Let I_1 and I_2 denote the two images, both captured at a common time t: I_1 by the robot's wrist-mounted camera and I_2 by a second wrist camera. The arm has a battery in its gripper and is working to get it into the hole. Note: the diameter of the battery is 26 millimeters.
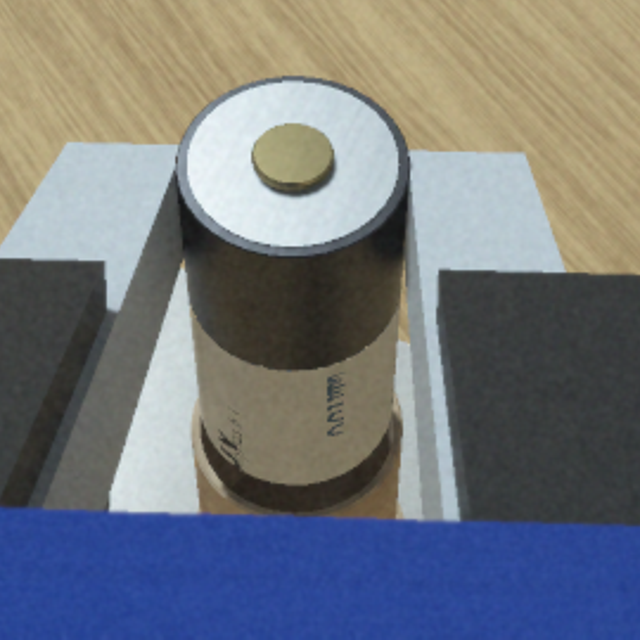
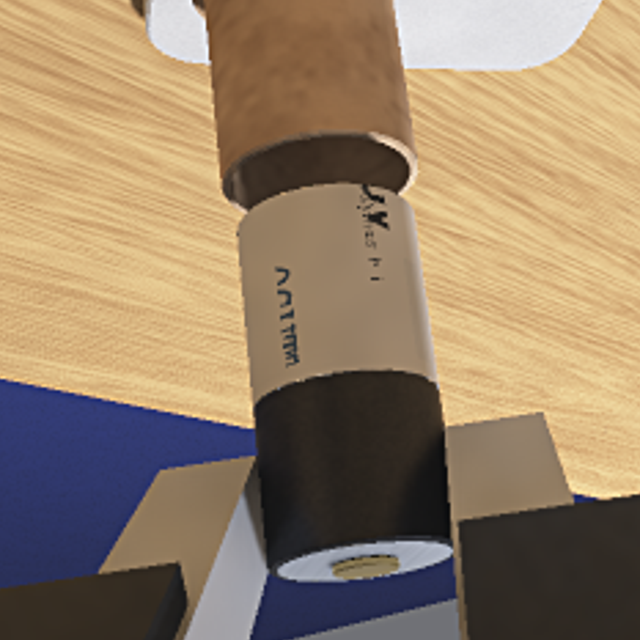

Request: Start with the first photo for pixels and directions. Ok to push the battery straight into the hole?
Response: Yes. It's lined up and straight, so slide it straight in.

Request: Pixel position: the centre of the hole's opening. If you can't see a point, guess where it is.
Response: (297, 422)

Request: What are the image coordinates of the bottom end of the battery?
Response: (296, 396)

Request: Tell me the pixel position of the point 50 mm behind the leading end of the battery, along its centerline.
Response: (292, 160)

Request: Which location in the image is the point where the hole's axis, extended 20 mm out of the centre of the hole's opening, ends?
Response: (295, 341)

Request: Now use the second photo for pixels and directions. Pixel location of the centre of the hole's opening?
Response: (320, 182)

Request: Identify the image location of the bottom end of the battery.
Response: (325, 224)

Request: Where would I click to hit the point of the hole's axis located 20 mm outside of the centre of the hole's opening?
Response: (336, 306)

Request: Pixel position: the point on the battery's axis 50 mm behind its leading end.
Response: (365, 562)

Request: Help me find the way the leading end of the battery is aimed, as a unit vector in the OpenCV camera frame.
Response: [-0.12, -0.93, 0.34]

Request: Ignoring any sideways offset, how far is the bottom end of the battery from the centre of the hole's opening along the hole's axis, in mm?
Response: 7.0 mm

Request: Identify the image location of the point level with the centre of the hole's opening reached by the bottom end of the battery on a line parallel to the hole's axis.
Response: (320, 181)

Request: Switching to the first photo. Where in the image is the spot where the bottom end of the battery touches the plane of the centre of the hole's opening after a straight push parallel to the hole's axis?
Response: (297, 423)

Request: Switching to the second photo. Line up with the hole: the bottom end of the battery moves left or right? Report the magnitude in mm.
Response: 0.0 mm

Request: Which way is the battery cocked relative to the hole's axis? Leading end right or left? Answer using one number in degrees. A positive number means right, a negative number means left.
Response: 0

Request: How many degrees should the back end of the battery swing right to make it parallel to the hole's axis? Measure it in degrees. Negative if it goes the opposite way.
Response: 0
